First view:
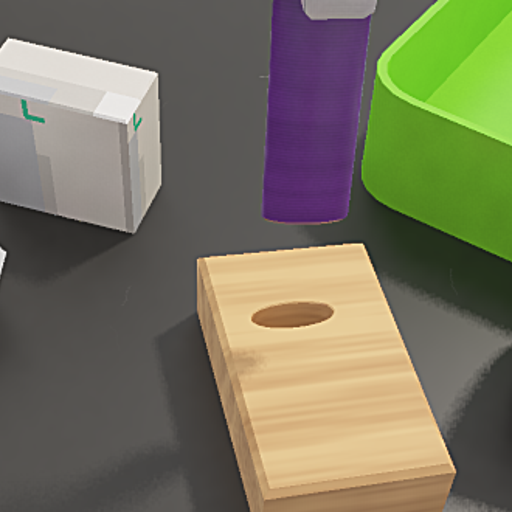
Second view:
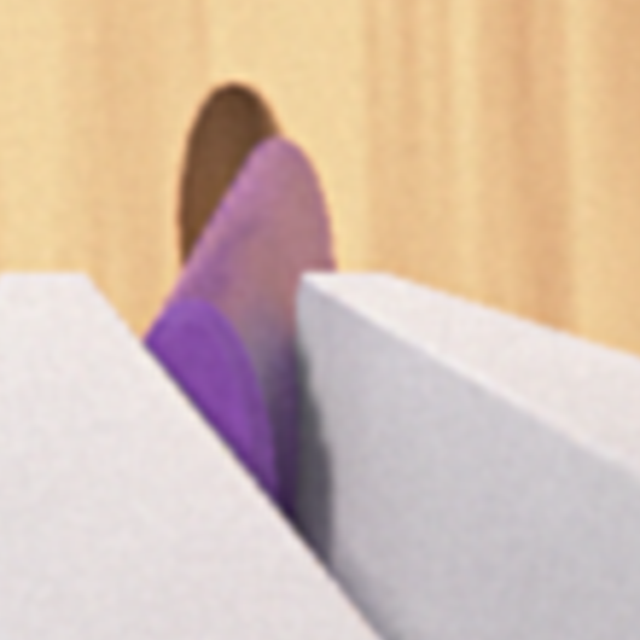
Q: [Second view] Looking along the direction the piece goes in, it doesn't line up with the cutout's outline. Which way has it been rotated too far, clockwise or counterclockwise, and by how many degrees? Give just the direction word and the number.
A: clockwise 3
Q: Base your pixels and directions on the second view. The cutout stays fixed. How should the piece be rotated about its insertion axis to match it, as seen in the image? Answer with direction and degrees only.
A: counterclockwise 3 degrees
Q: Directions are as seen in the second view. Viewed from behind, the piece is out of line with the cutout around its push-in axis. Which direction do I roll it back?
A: Counterclockwise
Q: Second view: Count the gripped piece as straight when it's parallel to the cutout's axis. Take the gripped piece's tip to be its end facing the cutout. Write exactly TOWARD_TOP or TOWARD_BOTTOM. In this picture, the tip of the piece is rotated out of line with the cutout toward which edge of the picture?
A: TOWARD_BOTTOM
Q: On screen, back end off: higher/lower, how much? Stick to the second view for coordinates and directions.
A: Higher, 2°
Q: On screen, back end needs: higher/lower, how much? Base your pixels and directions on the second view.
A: Lower, 2°
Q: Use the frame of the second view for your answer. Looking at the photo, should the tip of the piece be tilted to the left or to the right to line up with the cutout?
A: To the left.
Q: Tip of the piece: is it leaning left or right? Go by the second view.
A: Right.
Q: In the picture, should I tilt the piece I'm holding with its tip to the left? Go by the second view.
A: Yes
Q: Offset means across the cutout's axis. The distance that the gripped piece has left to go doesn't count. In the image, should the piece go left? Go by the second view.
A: No
